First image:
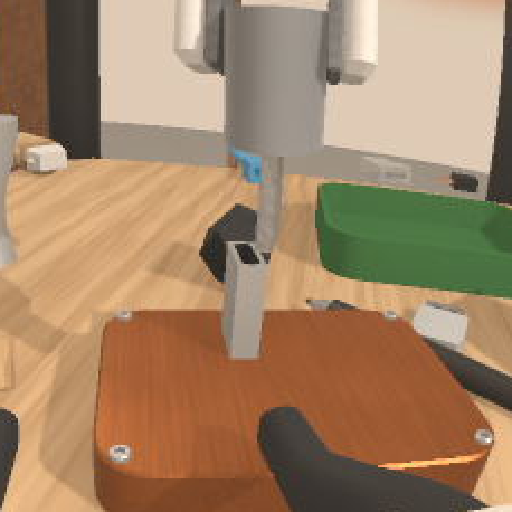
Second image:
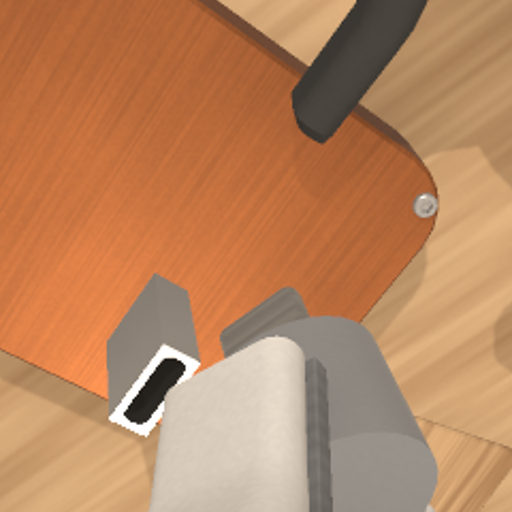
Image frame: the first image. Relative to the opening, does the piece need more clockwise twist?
No.

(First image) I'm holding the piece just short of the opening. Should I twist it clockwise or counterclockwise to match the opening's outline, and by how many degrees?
Counterclockwise, 19 degrees.

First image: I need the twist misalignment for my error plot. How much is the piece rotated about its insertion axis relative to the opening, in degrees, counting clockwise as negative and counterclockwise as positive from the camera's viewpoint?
-19°

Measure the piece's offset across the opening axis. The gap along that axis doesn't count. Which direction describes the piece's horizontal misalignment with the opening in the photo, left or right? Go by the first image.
Right

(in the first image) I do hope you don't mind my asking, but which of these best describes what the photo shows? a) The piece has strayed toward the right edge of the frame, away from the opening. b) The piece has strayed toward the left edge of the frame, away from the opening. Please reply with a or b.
a

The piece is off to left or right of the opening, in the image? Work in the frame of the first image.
Right

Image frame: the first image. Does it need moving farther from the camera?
Yes.
